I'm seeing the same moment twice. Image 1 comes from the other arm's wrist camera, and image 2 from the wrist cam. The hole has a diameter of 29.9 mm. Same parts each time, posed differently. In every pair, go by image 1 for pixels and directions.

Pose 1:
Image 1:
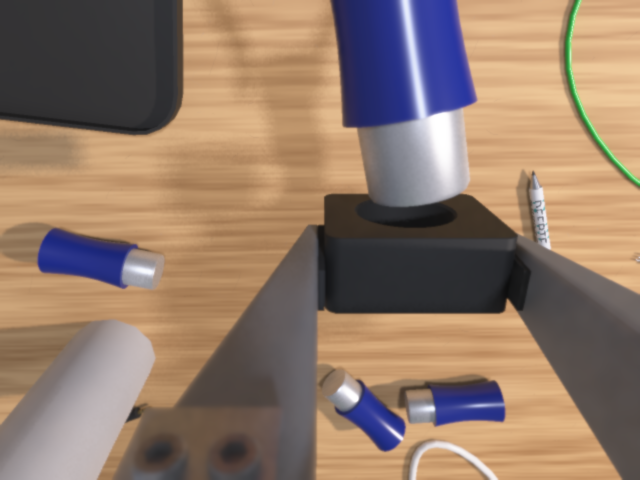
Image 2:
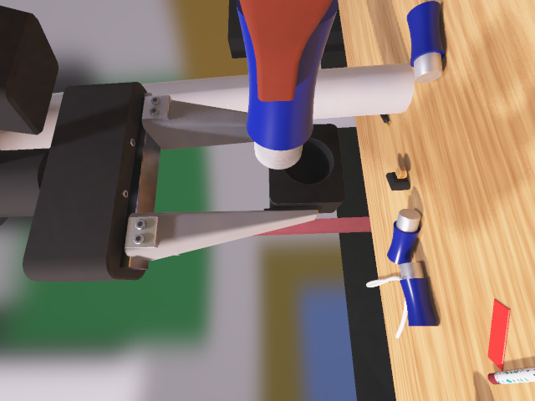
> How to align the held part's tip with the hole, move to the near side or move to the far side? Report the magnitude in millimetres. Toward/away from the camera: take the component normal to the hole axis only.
far side, 18 mm
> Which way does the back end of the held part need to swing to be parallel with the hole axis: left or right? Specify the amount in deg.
right, 11.8°
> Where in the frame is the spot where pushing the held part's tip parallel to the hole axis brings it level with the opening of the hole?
(415, 231)
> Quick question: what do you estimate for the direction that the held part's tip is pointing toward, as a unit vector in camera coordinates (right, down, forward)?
[0.21, 0.92, 0.32]

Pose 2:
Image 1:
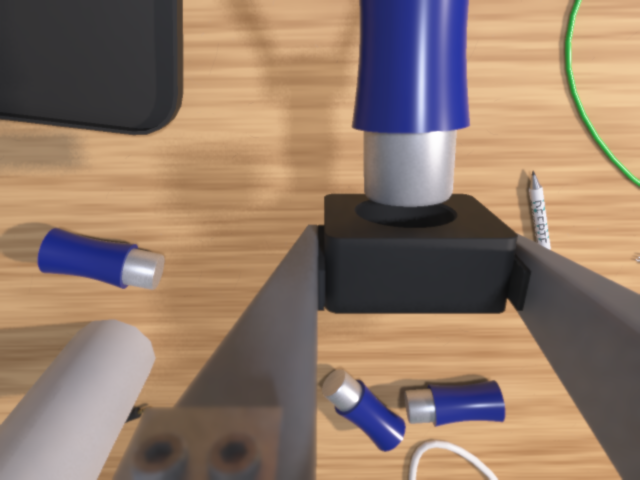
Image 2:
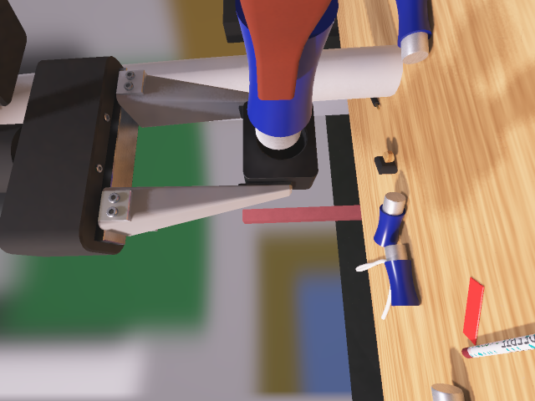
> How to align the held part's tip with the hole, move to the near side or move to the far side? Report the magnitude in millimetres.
far side, 2 mm
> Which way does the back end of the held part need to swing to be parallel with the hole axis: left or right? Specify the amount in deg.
right, 2.2°
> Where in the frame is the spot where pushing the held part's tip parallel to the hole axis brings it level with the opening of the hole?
(405, 213)
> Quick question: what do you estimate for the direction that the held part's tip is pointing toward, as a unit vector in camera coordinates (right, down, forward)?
[0.04, 0.94, 0.35]

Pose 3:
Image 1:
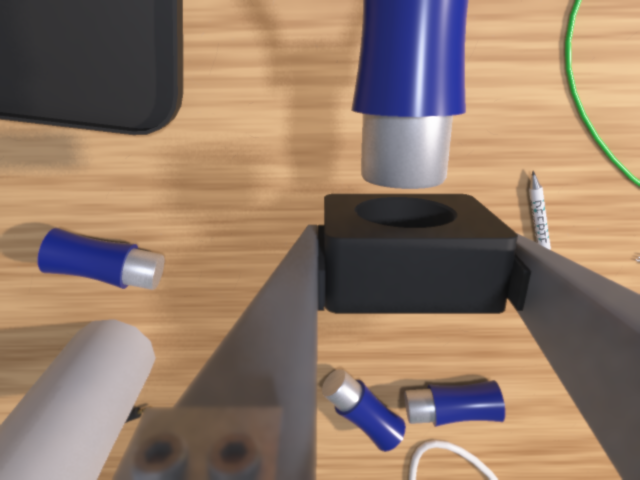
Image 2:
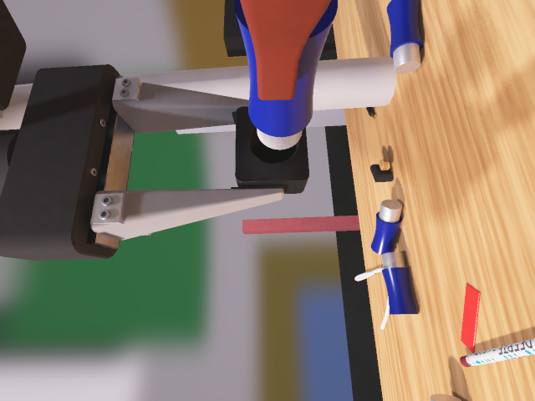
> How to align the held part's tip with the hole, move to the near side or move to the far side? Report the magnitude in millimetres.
near side, 3 mm
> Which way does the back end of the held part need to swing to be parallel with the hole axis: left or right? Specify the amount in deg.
left, 0.1°
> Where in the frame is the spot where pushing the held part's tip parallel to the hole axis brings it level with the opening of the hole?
(400, 207)
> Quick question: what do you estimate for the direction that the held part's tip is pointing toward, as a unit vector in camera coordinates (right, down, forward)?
[0.00, 0.93, 0.36]

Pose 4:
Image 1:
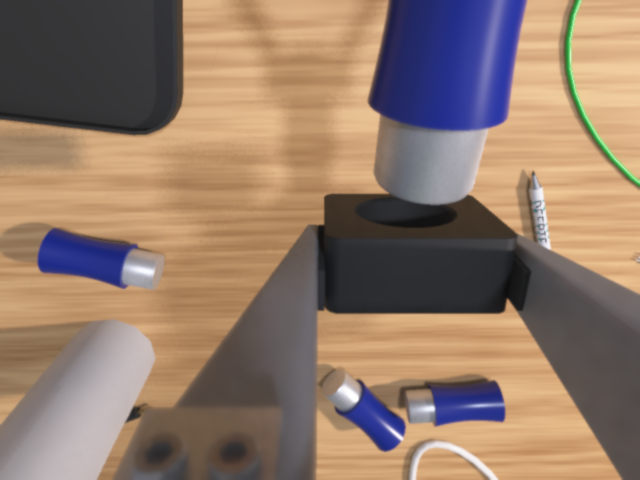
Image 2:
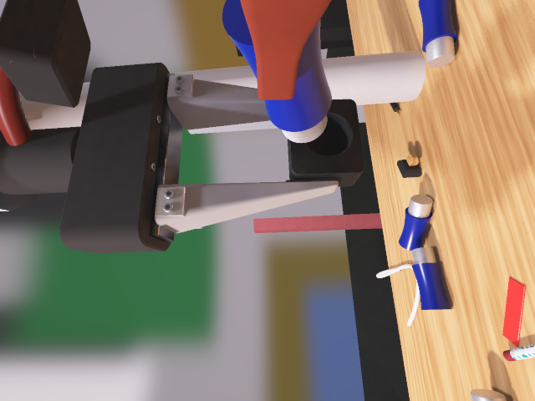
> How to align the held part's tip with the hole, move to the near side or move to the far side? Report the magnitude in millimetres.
far side, 15 mm
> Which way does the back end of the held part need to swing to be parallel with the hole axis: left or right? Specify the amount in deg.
left, 5.0°
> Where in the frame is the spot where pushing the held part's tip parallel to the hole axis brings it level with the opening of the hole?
(418, 228)
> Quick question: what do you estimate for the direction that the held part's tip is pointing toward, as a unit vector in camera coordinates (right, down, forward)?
[-0.03, 0.82, 0.57]

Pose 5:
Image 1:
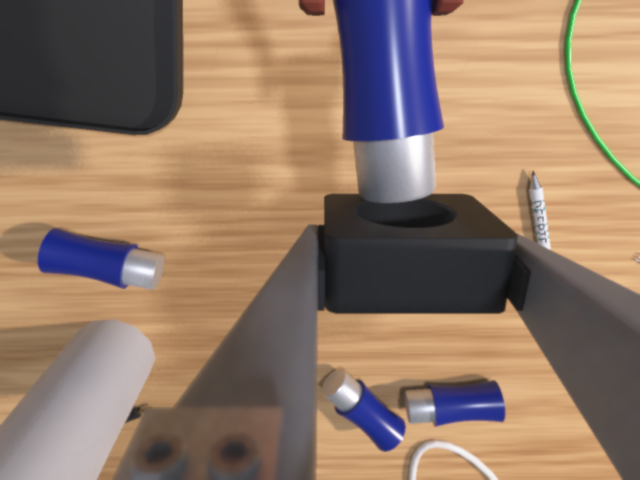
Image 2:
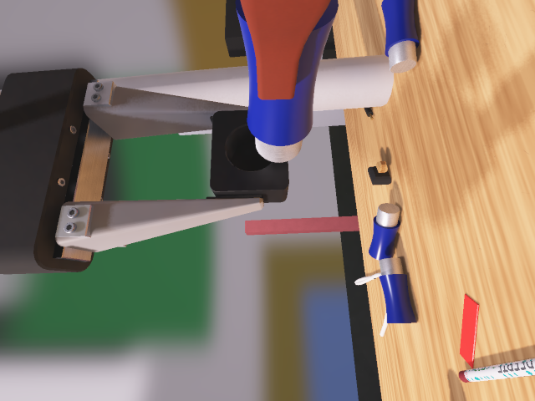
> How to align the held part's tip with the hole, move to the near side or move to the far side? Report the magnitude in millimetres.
near side, 15 mm
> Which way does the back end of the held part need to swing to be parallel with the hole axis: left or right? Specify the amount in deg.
right, 7.6°
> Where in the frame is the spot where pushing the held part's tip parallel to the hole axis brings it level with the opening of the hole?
(396, 197)
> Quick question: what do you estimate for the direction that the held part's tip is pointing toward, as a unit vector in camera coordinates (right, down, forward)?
[0.13, 0.94, 0.32]

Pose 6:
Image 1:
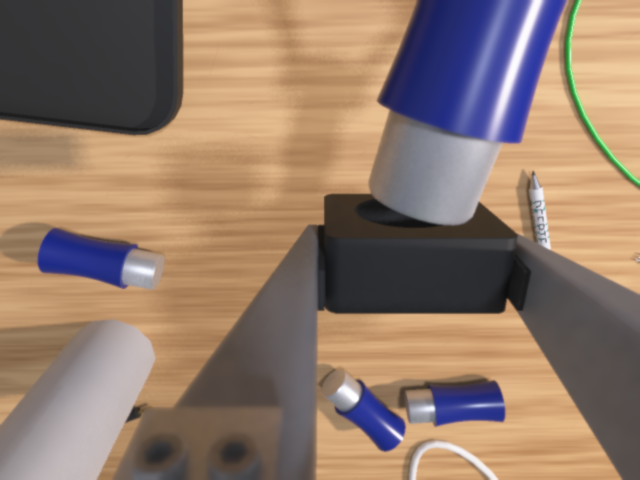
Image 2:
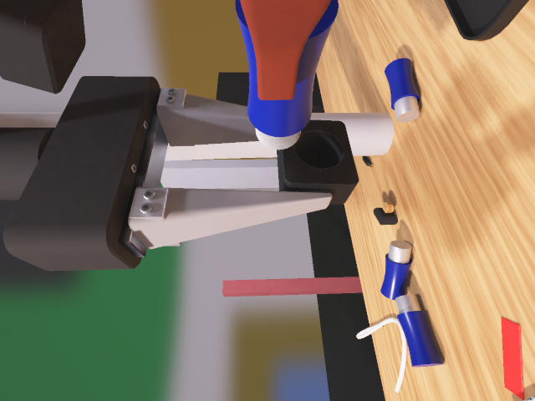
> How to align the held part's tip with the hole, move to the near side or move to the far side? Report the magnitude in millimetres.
far side, 27 mm
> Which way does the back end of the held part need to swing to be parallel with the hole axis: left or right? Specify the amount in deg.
left, 13.9°
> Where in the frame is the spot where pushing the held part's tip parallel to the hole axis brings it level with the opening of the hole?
(414, 243)
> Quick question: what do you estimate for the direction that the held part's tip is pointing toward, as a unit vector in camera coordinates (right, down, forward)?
[-0.23, 0.88, 0.42]
